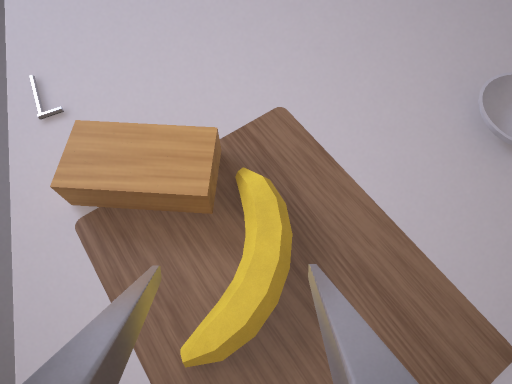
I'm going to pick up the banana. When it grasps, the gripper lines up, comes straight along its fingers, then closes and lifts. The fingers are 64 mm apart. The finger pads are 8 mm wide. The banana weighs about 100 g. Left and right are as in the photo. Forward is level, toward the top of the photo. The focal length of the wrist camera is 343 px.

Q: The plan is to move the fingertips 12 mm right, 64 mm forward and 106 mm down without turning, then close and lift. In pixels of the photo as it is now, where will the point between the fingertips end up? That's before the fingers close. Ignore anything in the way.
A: (260, 223)

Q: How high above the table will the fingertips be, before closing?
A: 10 mm

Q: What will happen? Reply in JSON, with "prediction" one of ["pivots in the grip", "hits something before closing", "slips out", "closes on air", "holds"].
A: {"prediction": "holds"}

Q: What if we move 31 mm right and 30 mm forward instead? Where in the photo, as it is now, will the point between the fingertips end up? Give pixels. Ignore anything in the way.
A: (301, 207)

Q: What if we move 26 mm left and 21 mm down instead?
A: (183, 281)
